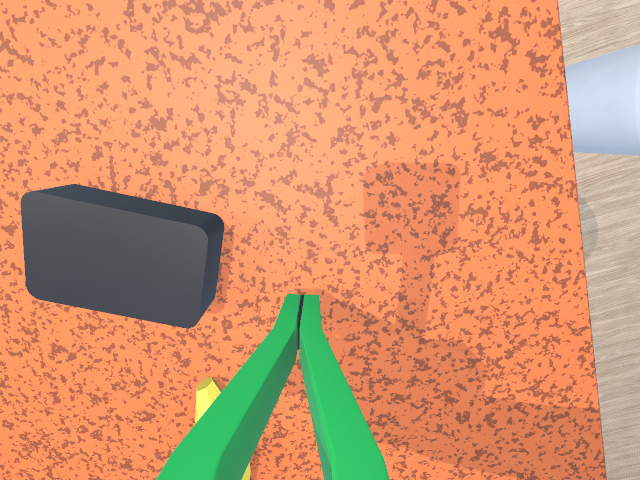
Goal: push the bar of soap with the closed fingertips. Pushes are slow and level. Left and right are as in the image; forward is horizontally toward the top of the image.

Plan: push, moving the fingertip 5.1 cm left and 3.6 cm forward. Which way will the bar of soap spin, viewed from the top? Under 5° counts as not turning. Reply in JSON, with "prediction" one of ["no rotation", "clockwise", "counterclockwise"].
{"prediction": "counterclockwise"}

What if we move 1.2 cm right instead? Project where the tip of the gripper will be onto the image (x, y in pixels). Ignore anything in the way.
[327, 309]

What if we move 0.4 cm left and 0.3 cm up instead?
[293, 311]
